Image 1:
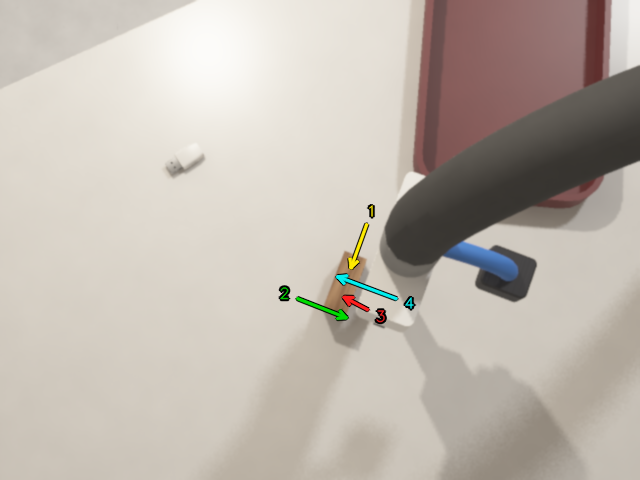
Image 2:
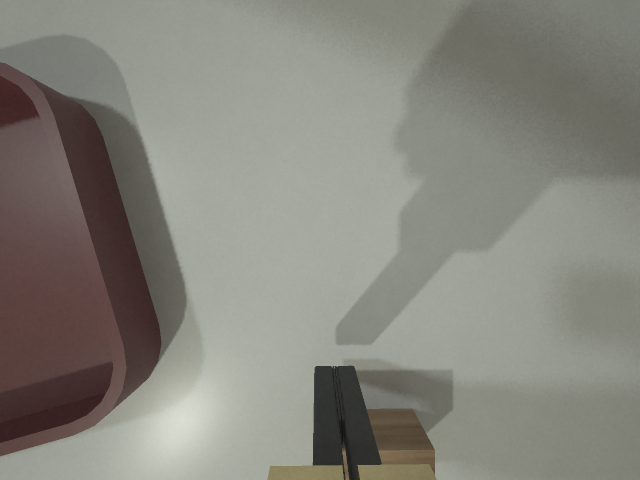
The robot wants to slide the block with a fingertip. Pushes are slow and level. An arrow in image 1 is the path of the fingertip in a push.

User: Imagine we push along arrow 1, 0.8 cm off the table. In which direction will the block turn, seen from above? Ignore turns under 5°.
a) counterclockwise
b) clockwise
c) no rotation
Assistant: c
